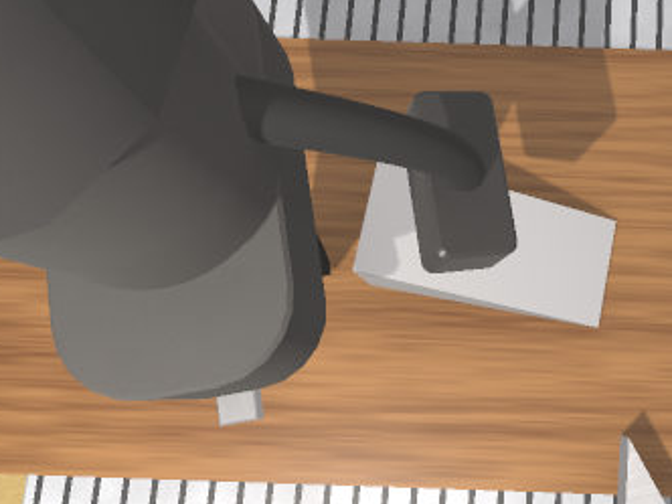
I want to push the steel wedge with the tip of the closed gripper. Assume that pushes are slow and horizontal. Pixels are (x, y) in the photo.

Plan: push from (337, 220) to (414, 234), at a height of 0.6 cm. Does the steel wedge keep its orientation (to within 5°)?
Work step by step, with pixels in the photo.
In the photo, it goes mostly right.
The center of mass is at (459, 241).
The push's line passes through the center of mass.
Pushing right, through the center of mass, slides it with almost no turn.
Answer: Yes
